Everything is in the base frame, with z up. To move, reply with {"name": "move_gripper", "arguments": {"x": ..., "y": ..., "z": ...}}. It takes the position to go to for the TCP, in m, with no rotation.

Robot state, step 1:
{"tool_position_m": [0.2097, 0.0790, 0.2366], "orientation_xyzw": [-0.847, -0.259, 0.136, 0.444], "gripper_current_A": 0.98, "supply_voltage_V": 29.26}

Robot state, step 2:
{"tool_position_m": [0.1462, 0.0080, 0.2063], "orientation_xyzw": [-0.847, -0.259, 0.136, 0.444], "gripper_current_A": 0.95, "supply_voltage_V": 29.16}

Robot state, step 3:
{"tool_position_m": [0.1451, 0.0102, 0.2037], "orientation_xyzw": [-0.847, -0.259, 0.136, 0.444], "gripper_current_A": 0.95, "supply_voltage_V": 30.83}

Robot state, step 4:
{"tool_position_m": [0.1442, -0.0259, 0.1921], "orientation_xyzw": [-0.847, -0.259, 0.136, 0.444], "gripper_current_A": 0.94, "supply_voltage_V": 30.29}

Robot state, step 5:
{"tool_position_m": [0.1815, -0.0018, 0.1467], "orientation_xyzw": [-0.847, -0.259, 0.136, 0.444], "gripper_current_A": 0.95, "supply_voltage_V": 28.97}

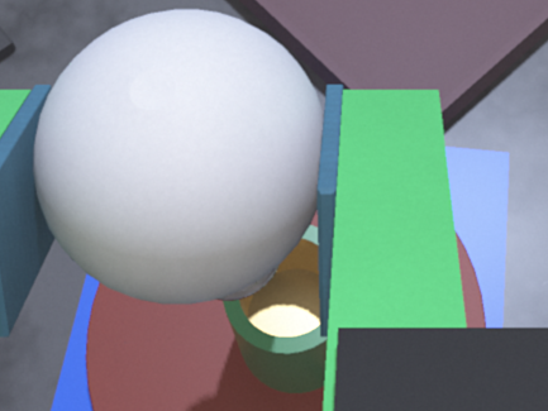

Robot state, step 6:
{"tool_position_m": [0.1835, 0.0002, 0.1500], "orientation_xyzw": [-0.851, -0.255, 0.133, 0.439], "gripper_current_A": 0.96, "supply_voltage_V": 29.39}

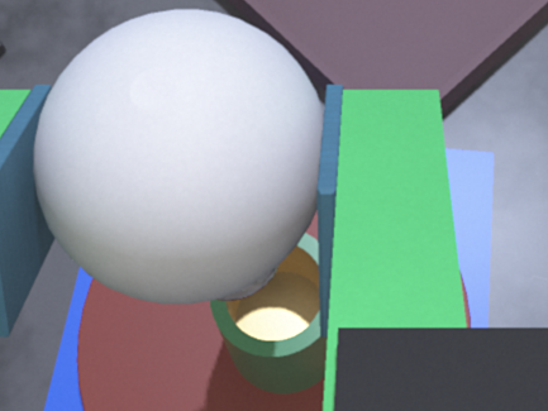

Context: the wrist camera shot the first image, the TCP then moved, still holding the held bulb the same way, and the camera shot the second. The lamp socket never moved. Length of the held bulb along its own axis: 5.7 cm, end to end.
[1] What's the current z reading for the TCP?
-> 0.1500
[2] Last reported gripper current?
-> 0.96 A
